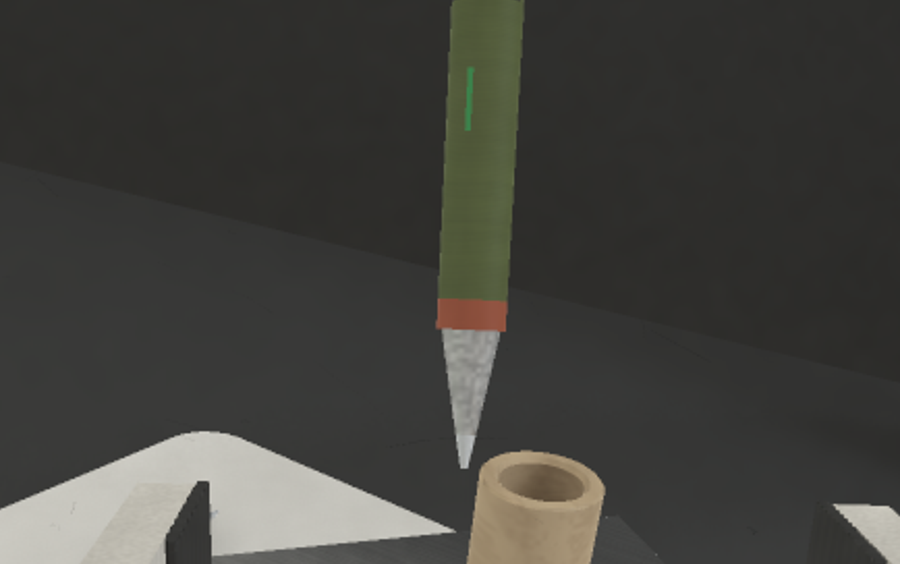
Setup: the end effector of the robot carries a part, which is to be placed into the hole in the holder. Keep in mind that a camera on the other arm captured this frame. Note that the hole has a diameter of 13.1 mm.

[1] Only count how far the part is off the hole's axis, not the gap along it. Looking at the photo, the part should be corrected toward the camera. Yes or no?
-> No
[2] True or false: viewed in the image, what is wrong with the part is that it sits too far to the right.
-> False
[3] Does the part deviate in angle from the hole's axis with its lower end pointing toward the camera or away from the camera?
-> Toward
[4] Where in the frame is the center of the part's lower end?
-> (463, 468)
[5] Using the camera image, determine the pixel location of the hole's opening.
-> (542, 478)
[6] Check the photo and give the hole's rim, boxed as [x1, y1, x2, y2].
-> [499, 458, 585, 499]
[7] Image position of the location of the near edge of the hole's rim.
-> (540, 498)
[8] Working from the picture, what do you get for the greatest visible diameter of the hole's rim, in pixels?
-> 86 px
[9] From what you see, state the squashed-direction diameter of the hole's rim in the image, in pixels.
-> 38 px
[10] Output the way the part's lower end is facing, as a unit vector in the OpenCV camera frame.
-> [-0.04, 0.98, 0.18]
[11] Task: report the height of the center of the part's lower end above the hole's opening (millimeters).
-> 1.3 mm
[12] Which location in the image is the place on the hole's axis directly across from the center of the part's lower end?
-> (543, 470)
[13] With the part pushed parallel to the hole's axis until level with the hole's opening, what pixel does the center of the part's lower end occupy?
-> (462, 476)
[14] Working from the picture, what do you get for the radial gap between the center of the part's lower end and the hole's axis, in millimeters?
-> 12.2 mm
